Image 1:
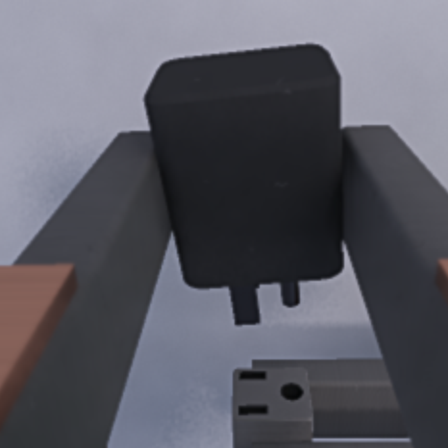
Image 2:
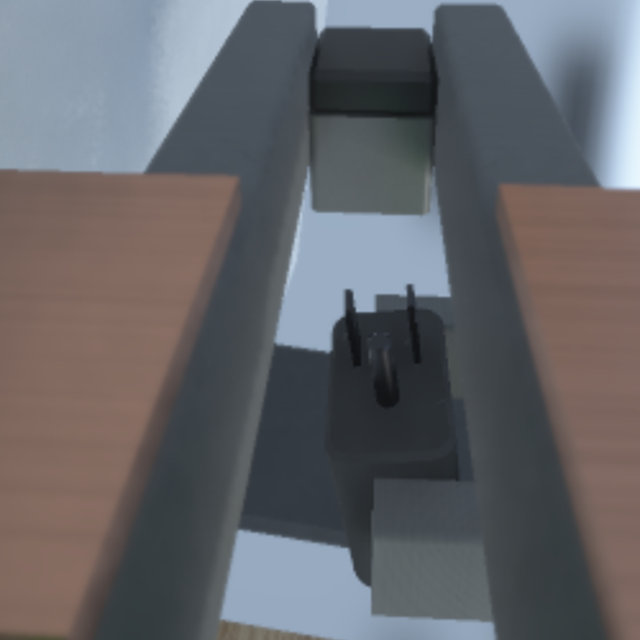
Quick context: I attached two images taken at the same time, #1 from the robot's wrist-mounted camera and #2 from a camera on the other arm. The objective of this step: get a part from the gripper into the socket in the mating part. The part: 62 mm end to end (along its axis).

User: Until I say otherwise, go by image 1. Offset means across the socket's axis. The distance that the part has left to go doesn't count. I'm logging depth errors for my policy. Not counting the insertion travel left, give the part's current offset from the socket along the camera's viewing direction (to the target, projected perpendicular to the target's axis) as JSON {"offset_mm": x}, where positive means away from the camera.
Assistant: {"offset_mm": -2}
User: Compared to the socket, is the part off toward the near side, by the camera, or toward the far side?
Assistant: Toward the near side, 2 mm.
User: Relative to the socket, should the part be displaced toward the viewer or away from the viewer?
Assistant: Away from the viewer
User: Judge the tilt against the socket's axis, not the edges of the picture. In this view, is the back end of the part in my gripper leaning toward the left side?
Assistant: Yes
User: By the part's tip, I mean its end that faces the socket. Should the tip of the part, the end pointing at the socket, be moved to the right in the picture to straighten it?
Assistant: No
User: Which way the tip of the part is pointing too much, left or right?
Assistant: It points too much to the right.
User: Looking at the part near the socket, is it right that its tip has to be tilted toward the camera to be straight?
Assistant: Yes
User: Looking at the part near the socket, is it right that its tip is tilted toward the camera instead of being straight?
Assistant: No
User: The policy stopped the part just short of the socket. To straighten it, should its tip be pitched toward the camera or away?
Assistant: Its tip should be pitched toward the camera.
